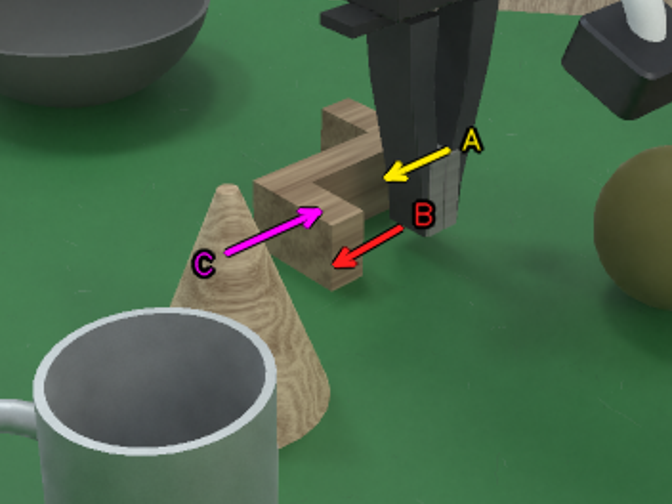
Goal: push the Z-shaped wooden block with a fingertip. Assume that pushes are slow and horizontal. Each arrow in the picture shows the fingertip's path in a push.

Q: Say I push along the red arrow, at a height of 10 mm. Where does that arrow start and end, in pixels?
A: From (400, 228) to (336, 264)

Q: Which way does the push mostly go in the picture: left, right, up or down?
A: left

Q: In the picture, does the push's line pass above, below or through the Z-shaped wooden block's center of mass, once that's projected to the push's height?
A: Below it

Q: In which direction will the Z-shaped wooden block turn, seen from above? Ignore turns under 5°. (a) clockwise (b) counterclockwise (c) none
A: a
